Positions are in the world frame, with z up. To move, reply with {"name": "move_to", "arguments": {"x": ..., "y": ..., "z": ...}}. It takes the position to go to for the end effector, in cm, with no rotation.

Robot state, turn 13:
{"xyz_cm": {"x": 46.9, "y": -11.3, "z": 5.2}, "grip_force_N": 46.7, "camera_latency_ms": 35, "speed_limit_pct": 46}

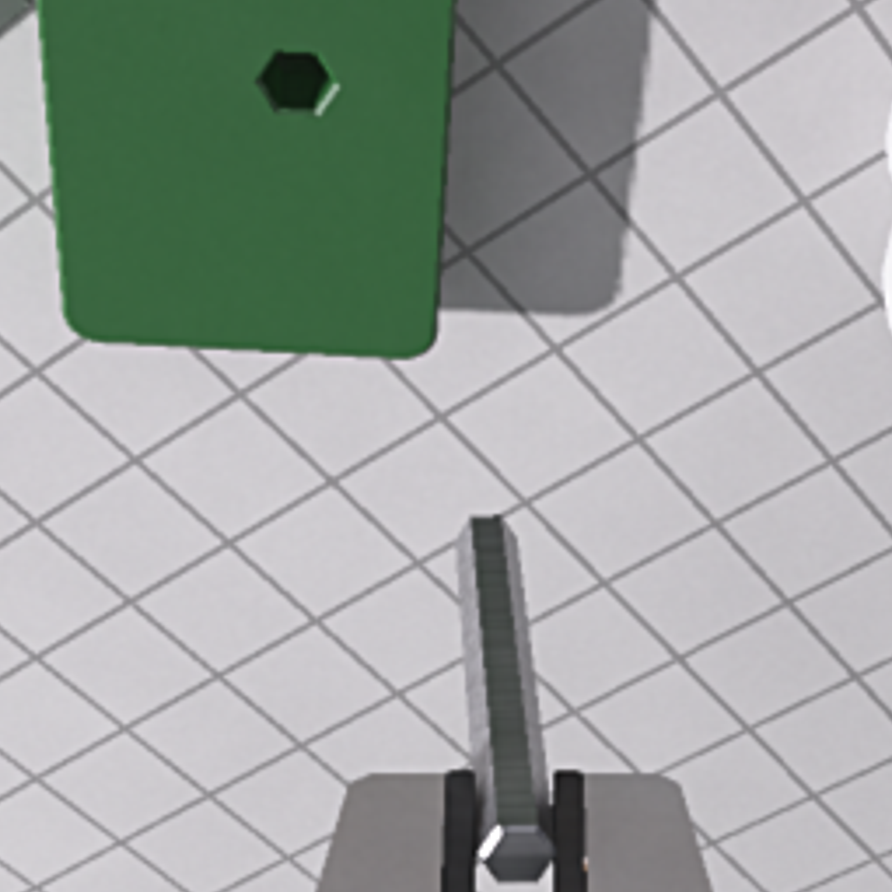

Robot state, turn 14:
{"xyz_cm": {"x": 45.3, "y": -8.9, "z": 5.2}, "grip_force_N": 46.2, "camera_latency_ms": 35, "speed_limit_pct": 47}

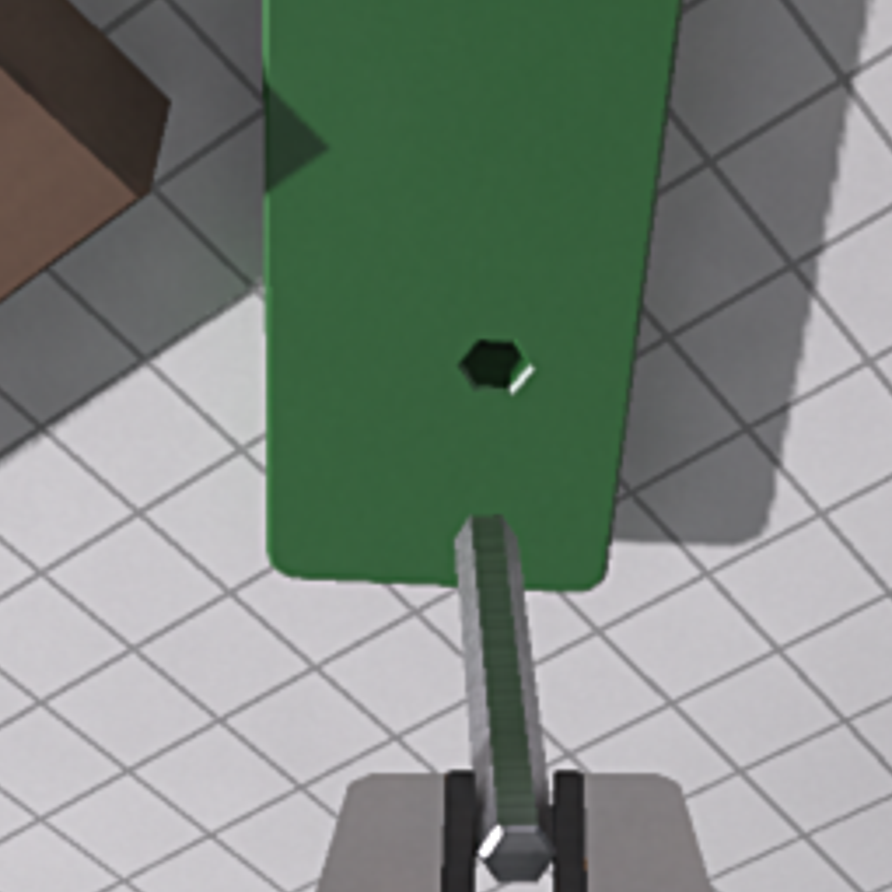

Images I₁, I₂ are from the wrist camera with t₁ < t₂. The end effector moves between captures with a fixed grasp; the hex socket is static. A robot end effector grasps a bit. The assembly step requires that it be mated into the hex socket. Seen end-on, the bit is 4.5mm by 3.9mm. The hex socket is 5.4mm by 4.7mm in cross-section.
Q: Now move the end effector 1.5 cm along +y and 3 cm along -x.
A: {"name": "move_to", "arguments": {"x": 42.3, "y": -7.4, "z": 5.2}}
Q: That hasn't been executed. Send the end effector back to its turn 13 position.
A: {"name": "move_to", "arguments": {"x": 46.9, "y": -11.3, "z": 5.2}}
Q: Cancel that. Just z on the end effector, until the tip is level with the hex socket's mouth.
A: {"name": "move_to", "arguments": {"x": 45.3, "y": -8.9, "z": 3.2}}
